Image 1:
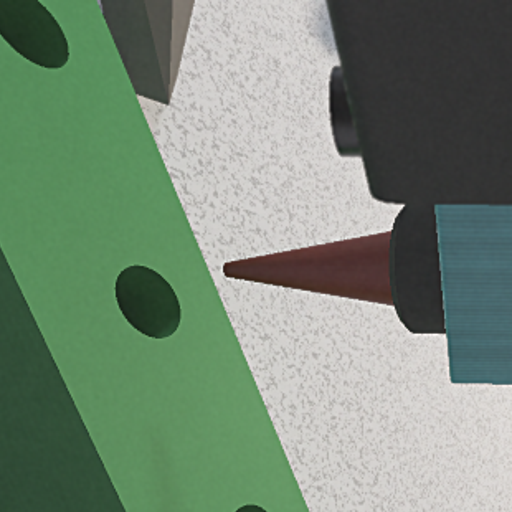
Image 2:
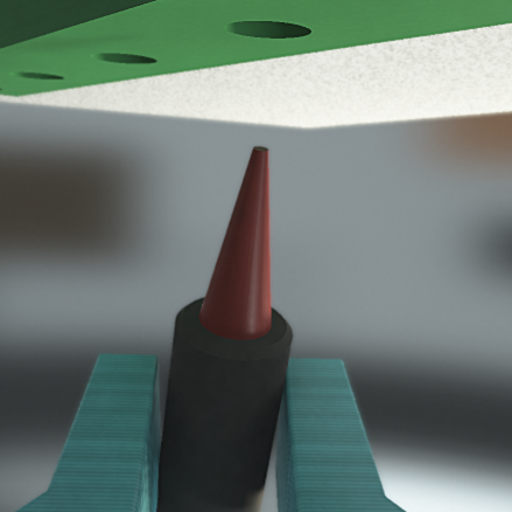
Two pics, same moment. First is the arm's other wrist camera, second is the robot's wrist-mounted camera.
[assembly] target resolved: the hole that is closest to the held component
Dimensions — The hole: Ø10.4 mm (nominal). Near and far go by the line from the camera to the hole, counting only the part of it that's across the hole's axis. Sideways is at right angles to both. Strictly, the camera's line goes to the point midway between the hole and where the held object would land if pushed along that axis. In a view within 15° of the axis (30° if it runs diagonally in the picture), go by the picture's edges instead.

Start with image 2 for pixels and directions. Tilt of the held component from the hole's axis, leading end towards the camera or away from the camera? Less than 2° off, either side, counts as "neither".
towards
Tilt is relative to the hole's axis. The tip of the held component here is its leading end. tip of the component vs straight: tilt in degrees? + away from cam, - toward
-19°
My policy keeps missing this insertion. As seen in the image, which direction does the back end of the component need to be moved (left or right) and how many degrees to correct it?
Right, 5 degrees
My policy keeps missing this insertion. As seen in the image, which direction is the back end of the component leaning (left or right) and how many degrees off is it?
Left, 5 degrees
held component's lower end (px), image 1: (227, 269)
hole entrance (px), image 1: (149, 301)
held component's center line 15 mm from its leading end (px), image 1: (337, 269)
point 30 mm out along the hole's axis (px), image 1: (327, 228)
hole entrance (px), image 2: (267, 30)
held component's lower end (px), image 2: (260, 148)
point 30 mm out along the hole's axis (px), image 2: (254, 280)
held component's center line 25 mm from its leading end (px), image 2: (234, 326)
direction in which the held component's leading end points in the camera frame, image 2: [0.13, -0.91, -0.40]
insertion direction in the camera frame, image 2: [0.05, -1.00, -0.08]
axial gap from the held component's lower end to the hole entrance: 14.0 mm
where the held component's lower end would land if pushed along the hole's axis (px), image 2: (267, 30)
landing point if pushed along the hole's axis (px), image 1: (149, 302)
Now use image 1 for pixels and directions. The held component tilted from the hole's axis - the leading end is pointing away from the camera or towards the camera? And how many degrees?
5° towards
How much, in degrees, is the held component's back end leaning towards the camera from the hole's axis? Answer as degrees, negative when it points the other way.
-5
